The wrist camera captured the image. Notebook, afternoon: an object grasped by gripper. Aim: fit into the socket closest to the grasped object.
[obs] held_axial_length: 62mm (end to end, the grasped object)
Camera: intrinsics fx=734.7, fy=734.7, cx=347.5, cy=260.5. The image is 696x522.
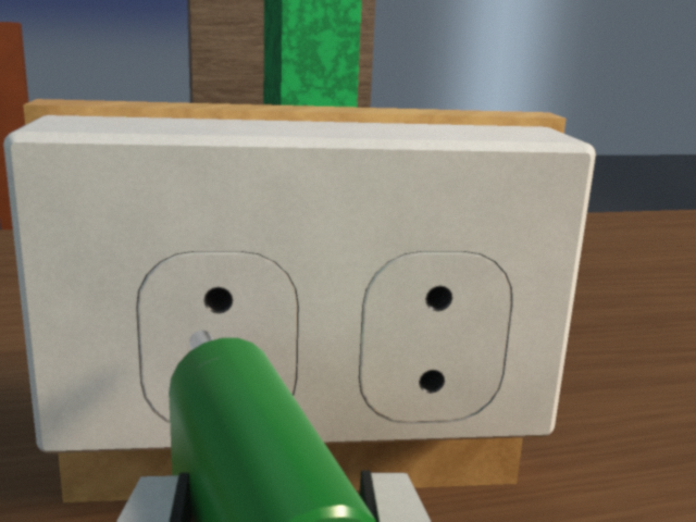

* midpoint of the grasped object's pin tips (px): (201, 384)
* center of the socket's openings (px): (219, 344)
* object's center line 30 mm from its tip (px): (243, 476)
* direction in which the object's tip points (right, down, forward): [-0.39, -0.34, 0.86]
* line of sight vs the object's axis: 32°
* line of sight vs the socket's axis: 25°
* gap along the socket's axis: 8.9 mm
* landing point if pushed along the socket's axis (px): (204, 363)
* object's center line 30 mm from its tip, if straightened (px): (188, 479)

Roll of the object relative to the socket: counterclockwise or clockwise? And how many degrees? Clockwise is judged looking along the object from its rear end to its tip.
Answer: 0°

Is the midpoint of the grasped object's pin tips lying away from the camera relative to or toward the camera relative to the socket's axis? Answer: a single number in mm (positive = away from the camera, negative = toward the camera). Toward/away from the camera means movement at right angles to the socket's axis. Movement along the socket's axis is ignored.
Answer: 4.5

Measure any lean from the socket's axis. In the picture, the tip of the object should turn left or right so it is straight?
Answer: right

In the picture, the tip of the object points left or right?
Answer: left

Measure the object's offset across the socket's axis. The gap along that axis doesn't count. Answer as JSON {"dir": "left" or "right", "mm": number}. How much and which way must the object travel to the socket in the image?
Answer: {"dir": "right", "mm": 2.5}

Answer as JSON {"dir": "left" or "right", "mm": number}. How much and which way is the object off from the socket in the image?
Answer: {"dir": "left", "mm": 2.5}
